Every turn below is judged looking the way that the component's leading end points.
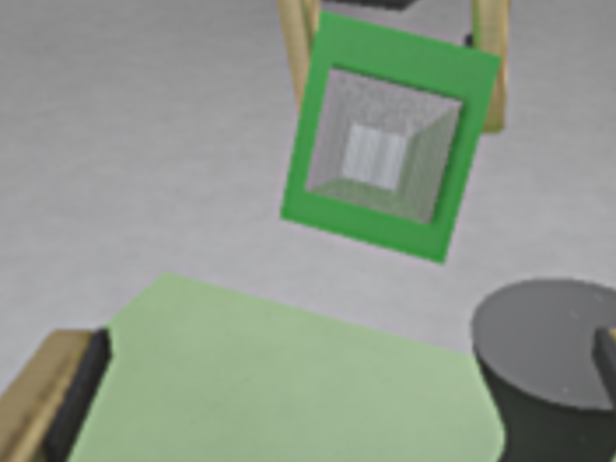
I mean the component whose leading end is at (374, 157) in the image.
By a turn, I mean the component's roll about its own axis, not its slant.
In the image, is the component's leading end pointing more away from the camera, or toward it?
toward
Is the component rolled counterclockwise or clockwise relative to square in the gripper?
counterclockwise
